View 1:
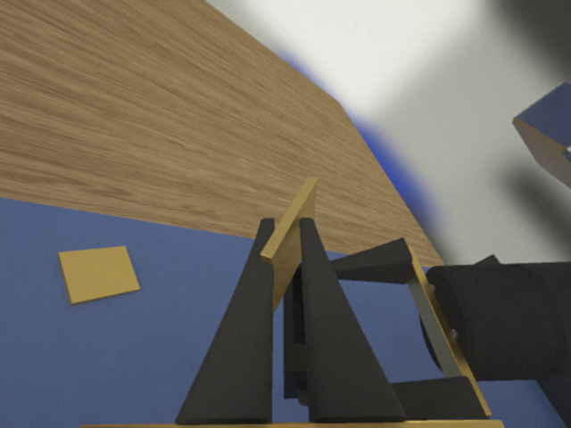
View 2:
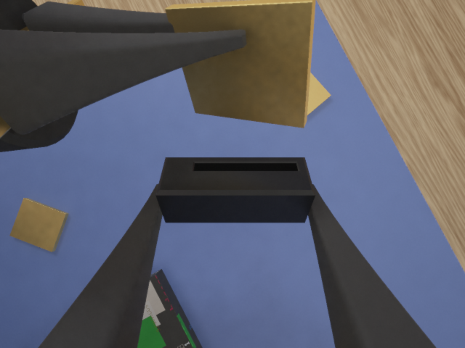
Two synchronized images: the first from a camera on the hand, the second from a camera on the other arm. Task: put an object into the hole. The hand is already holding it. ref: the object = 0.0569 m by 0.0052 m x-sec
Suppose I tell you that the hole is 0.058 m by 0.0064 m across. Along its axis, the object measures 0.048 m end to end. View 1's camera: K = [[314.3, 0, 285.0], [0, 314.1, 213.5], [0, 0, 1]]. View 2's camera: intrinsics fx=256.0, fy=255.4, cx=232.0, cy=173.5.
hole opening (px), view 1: [298, 300]
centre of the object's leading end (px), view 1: [291, 269]
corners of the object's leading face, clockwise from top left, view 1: [304, 234], [312, 236], [274, 313], [265, 309]
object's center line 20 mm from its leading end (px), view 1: [291, 248]
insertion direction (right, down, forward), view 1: [-0.01, 0.79, 0.61]
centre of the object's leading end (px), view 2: [246, 117]
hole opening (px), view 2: [245, 166]
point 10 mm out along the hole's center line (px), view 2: [246, 153]
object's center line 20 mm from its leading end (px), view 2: [242, 78]
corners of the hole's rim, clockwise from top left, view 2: [194, 162], [296, 162], [298, 170], [193, 170]
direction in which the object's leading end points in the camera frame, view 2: [0.14, 0.68, 0.71]
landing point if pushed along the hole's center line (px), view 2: [244, 159]
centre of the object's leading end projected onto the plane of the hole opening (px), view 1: [290, 301]

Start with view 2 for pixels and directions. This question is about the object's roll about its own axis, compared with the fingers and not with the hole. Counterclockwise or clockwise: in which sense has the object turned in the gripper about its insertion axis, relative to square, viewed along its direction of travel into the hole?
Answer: Clockwise

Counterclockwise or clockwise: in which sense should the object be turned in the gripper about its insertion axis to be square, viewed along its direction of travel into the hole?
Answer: Counterclockwise

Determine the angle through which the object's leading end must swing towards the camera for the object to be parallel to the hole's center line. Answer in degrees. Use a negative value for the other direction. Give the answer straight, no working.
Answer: -0.4

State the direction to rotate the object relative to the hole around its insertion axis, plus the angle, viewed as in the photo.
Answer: counterclockwise, 24.4°

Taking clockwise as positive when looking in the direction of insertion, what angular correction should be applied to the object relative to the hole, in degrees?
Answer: -24.4°

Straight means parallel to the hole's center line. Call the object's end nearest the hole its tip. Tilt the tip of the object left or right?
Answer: Left

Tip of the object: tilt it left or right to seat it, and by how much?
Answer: Left by 8.4°

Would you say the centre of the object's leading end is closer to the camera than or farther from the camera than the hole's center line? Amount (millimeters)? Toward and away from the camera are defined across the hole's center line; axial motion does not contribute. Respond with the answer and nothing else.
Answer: 5.1 mm farther

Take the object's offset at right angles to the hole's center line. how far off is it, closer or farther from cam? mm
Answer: farther, 5.1 mm

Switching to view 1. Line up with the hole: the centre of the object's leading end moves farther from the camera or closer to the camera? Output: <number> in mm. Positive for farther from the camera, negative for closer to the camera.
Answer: 0.7
